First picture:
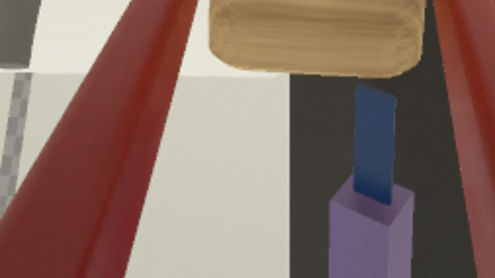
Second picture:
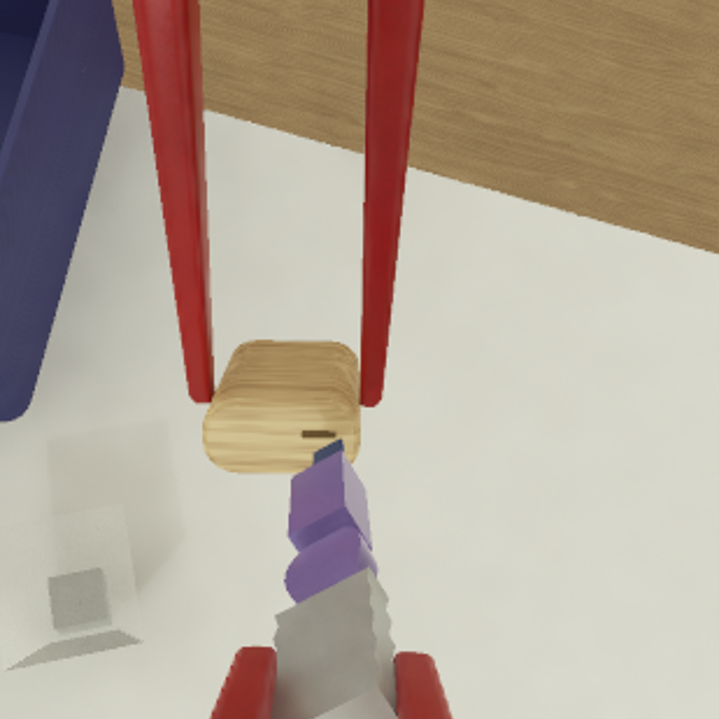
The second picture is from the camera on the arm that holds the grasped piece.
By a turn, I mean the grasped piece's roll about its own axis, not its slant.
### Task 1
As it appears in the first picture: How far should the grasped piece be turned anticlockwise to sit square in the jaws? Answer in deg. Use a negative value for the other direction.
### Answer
32
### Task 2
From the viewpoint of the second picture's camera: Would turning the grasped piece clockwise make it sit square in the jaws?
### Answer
yes
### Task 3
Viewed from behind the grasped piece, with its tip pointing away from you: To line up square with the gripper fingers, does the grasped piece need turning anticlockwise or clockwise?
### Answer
clockwise
